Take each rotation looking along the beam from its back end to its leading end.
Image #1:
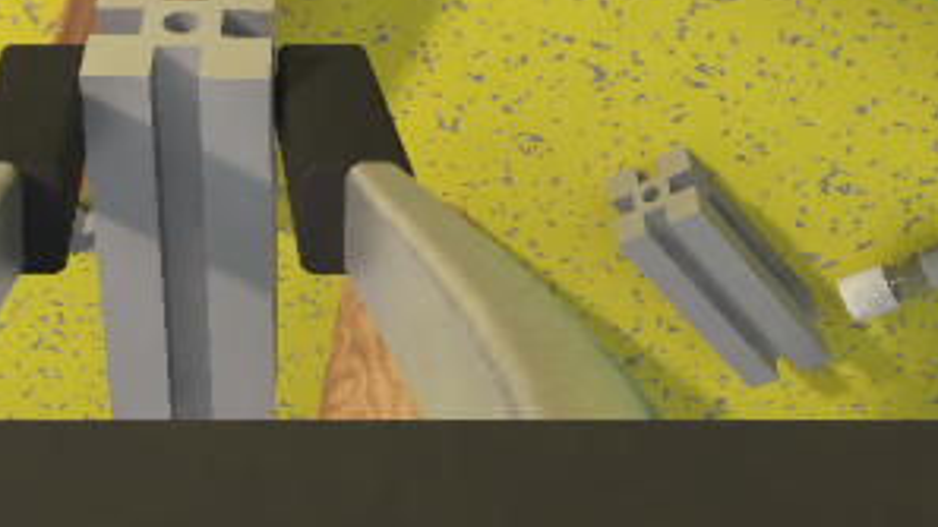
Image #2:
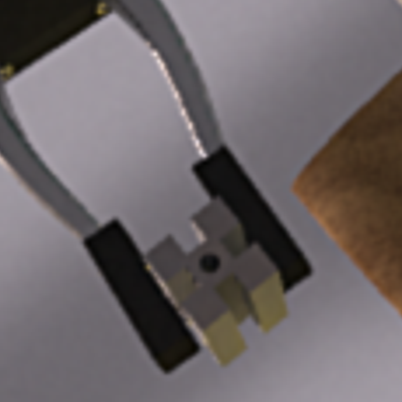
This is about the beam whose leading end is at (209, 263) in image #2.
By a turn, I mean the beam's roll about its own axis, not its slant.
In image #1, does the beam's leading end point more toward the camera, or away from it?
away
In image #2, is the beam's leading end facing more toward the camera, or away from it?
toward
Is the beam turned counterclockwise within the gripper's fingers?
no
